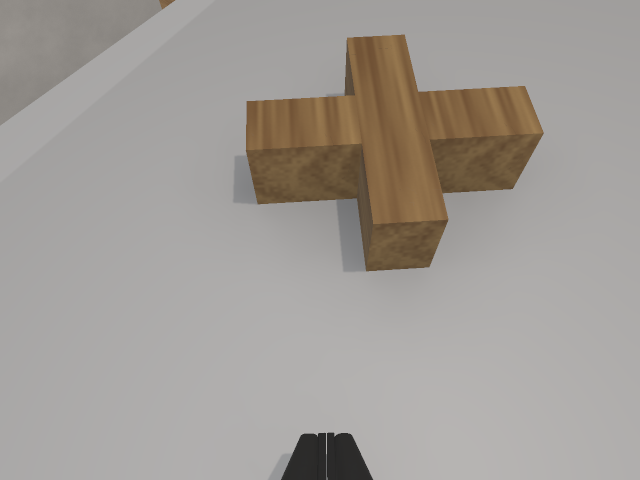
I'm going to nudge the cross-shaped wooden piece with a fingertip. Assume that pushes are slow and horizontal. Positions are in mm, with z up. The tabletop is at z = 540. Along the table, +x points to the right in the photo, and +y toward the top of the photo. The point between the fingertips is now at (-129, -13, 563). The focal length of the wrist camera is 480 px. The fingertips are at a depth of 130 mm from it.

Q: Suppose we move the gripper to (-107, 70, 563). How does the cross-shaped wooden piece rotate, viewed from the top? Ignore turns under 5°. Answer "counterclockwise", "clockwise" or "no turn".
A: no turn

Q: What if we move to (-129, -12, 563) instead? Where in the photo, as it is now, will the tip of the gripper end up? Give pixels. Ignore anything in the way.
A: (326, 438)

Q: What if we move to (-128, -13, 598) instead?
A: (331, 419)

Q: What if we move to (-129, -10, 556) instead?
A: (326, 434)

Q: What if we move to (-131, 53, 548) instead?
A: (320, 254)
